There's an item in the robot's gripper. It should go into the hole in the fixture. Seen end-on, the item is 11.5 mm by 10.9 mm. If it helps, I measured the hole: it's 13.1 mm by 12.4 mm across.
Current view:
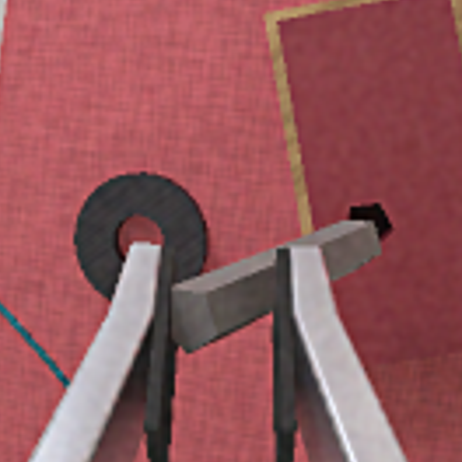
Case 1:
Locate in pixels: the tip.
(359, 242)

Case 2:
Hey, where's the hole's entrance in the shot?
(368, 225)

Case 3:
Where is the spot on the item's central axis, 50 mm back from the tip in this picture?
(244, 294)

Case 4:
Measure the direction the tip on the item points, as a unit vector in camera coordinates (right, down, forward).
[0.54, -0.10, 0.84]

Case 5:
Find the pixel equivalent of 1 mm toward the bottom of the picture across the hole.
3.8

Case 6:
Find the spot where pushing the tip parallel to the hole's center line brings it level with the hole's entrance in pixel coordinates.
(367, 226)

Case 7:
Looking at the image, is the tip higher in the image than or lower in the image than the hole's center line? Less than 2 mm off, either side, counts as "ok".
ok

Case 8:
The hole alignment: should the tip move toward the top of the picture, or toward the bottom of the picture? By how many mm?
Up, 0.2 mm

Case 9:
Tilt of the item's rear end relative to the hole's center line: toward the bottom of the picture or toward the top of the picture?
Down

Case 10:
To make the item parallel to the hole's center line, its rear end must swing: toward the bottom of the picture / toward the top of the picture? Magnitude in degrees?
Up, 4.4°

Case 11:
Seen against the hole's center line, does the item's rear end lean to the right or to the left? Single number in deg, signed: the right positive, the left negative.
-19.9

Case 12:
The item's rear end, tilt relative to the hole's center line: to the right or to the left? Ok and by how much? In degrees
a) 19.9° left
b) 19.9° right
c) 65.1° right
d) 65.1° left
a

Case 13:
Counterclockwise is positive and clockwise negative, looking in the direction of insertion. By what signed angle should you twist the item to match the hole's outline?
+10.3°

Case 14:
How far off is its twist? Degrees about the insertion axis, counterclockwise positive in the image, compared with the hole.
-10.3

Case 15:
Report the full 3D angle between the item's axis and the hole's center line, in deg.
20.5°
